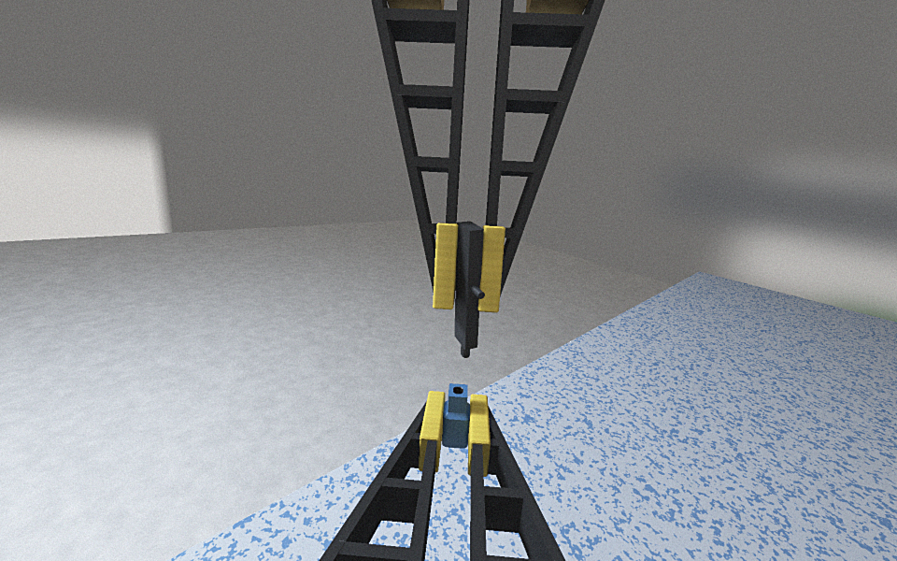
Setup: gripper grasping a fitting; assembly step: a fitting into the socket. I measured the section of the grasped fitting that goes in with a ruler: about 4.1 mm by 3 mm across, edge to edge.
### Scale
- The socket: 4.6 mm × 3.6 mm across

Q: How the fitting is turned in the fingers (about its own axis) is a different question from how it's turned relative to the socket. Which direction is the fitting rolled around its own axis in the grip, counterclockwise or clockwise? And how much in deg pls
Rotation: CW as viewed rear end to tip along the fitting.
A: Unclear from this view: somewhere between 1° counterclockwise and 39° counterclockwise. I'd look again from closer, or from another side.
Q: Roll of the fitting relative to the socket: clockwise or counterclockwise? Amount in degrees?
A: Can't tell exactly from this view: probably between 7° counterclockwise and 44° counterclockwise. A closer look or another angle would help.
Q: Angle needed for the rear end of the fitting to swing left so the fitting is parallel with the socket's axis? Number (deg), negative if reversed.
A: -1
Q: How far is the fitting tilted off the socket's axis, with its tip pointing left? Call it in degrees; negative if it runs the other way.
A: -1
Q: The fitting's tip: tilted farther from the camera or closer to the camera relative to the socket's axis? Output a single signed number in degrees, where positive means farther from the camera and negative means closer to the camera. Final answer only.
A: 5
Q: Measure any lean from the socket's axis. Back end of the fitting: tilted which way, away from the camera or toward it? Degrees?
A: Toward the camera, 5°
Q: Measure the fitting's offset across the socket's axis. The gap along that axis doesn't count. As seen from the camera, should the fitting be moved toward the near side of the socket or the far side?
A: near
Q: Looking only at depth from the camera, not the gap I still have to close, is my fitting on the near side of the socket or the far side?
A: It's on the far side.
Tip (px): (465, 355)
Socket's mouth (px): (458, 390)
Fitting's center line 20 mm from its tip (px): (466, 307)
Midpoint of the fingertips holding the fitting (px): (465, 306)
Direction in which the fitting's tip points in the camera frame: [-0.01, 0.91, 0.40]
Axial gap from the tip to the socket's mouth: 14.1 mm
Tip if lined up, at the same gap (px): (460, 357)
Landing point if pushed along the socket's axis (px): (463, 387)
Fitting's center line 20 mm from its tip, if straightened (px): (468, 305)
